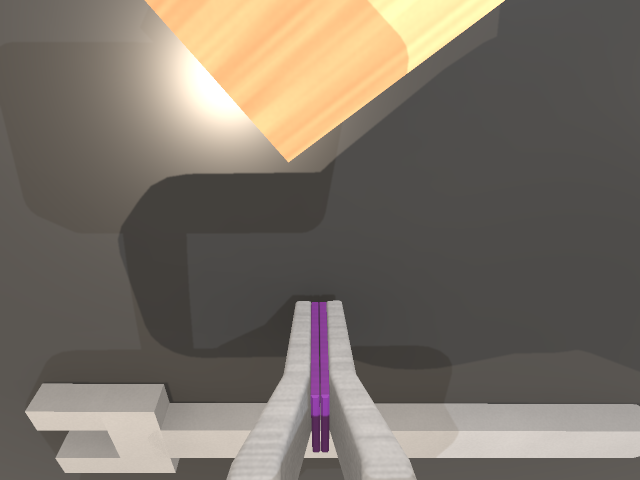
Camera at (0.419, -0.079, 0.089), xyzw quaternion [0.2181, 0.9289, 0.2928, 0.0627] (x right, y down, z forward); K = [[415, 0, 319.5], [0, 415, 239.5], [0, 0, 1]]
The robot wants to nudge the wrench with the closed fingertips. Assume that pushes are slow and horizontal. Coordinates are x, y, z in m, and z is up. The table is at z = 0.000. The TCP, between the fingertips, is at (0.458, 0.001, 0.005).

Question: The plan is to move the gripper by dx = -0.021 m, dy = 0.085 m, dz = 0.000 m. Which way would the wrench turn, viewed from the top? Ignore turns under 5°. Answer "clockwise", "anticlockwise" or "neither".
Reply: clockwise

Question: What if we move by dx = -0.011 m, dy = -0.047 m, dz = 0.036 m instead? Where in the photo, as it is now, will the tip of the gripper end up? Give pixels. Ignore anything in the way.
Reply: (249, 293)
